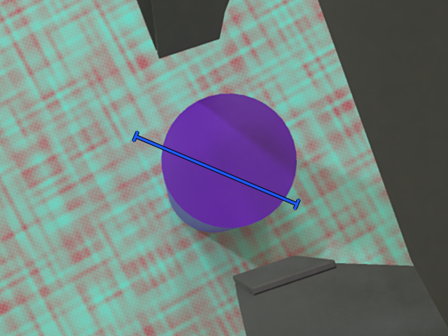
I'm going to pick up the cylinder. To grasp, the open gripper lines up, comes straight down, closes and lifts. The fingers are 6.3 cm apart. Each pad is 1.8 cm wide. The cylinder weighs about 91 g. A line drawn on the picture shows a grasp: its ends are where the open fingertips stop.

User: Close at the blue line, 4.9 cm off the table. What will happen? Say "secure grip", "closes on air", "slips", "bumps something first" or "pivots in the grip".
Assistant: secure grip
